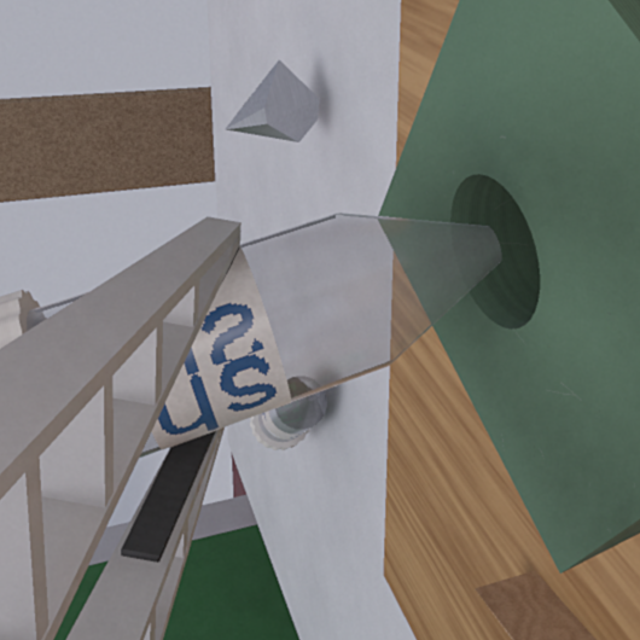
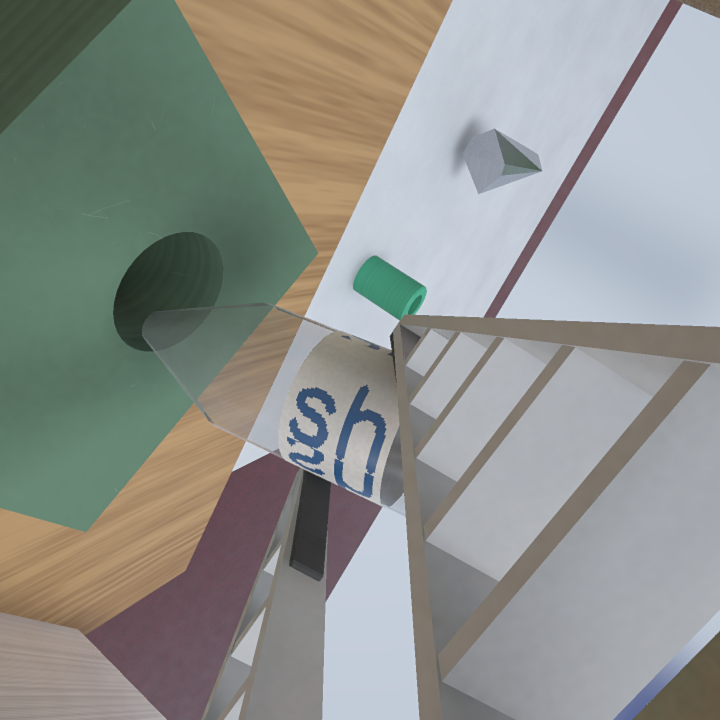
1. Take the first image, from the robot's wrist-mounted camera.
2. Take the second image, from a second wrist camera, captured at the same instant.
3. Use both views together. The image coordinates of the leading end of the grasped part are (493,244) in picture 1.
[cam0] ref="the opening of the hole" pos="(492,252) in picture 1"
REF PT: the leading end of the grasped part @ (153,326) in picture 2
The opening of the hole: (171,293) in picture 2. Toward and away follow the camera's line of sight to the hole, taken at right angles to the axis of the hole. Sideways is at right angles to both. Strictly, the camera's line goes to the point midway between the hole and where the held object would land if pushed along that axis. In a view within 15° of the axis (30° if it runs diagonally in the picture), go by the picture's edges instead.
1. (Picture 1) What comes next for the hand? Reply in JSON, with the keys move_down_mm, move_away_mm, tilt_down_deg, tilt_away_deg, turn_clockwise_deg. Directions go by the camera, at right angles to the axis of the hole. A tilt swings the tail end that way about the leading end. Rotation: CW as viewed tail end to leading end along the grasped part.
{"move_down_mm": 1.2, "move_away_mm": 7.9, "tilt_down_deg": -2, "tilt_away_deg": -12, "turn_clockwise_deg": 0}
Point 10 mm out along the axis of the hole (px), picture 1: (442,266)
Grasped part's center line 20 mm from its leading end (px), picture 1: (378,283)
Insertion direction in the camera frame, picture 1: [0.87, -0.23, 0.45]
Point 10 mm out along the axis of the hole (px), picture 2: (203,316)
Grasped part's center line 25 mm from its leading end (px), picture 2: (256,370)
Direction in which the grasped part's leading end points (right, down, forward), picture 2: [-0.87, -0.35, 0.35]
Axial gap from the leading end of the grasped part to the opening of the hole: 4.0 mm
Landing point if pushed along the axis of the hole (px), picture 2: (141,316)
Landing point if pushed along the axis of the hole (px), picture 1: (513,238)
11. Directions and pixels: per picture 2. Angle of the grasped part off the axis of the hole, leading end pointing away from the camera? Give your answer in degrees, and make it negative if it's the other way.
-4
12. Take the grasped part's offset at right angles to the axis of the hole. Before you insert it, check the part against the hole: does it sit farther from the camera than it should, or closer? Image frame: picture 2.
Closer
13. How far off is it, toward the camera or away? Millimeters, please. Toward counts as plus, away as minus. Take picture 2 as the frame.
+2.8 mm
